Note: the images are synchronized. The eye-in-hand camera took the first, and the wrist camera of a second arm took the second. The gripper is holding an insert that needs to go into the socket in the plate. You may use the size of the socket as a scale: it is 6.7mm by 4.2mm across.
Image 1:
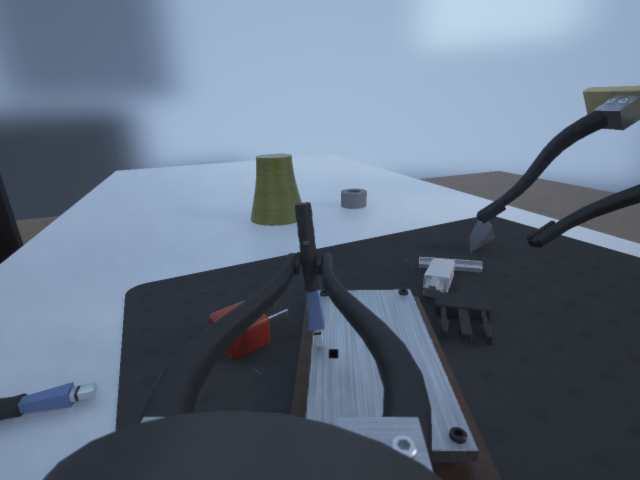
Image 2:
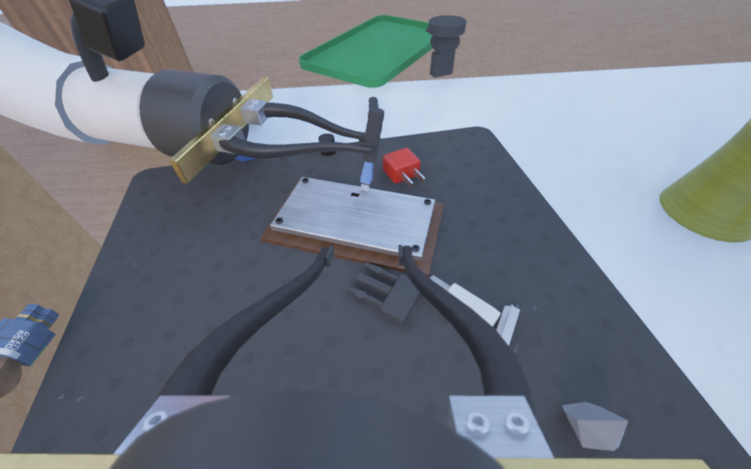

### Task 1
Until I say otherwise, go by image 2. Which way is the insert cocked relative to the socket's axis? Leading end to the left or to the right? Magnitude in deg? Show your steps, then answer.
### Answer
Leading end at (364, 189)
50 mm back along its center line: (372, 137)
If it were straight, that would be at (361, 138)
The difference has a component of 10.8 px to the right
At about 1.34 px/mm, that's 10.8 / 1.34 = 8.1 mm
Its back end leans asin(8.1 / 50) = 9° that way, so its leading end points to the left
=> Left, 9 deg
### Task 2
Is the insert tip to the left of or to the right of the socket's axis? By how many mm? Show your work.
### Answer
Leading end at (364, 189), socket at (355, 194)
Gap along the axis ≈ 1.3 mm
Pushed straight in, it lands at (364, 190)
Its miss has a component of 10.0 px to the right
Scale that way ≈ 1.17 px/mm
Offset = 10.0 / 1.17 = 8.5 mm
=> Right, 8.5 mm
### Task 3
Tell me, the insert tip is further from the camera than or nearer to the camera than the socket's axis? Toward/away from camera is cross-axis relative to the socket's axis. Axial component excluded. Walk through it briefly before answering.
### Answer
Image 2: leading end at (364, 189), socket at (355, 194)
Image 1: leading end at (319, 343), socket at (333, 353)
Let g be the gap along the axis, d the offset away from image 2's camera, and s the offset to the right in image 2
s ≈ 8.6 mm
In image 2 it looks 3.9 mm out along the axis: 0.75 g + 0.67 d - 0.01 s = 3.9
In image 1 it looks -7.2 mm across the axis (right is positive): -0.94 d - 0.33 s = -7.2
Solving: g = 1.2 mm, d = 4.6 mm
=> Further
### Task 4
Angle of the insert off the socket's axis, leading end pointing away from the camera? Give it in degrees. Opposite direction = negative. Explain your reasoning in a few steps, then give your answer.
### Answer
Leading end at (364, 189)
50 mm back along its center line: (372, 137)
If it were straight, that would be at (361, 138)
The difference has a component of 1.0 px further from the camera
At about 0.75 px/mm, that's 1.0 / 0.75 = 1.3 mm
Its back end leans asin(1.3 / 50) = 1° that way, so its leading end points nearer to the camera
=> -1
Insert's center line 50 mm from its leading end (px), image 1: (307, 248)
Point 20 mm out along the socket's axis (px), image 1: (332, 318)
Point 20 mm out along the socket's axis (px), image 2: (353, 176)
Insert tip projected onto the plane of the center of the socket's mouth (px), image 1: (319, 345)
